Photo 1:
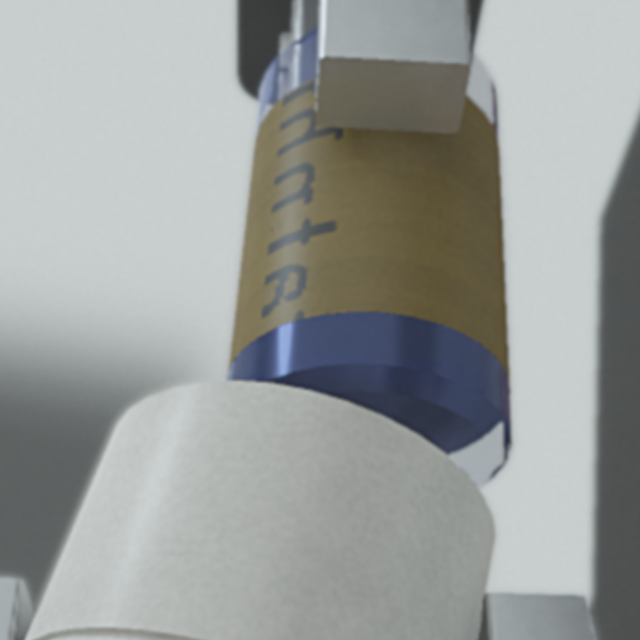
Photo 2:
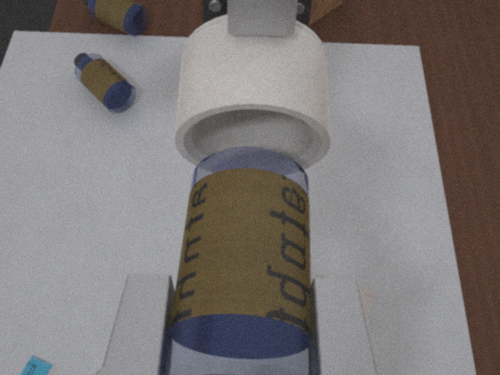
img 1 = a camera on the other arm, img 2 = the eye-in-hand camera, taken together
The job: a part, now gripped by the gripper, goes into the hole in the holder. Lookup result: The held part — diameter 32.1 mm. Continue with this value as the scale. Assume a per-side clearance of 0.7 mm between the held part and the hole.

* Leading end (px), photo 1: [364, 461]
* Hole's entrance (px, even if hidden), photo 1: [298, 503]
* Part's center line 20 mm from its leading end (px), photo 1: [370, 315]
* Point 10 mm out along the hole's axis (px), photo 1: [321, 428]
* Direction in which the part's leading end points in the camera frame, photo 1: [-0.07, 0.84, -0.54]
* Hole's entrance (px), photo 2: [252, 146]
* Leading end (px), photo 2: [250, 178]
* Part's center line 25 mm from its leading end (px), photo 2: [245, 259]
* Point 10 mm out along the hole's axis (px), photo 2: [251, 179]
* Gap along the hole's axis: 7.1 mm
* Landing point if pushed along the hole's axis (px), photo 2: [251, 155]
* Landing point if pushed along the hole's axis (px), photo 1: [350, 515]
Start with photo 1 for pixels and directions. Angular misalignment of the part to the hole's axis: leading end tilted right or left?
Right
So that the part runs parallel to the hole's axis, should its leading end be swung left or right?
Left
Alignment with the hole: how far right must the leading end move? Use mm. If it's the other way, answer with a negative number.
-5.6
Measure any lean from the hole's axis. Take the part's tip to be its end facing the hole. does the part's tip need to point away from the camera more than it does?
no
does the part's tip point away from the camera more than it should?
yes
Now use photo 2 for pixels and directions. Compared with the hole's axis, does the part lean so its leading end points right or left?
Right
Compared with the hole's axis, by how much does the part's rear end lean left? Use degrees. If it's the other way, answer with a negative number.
2
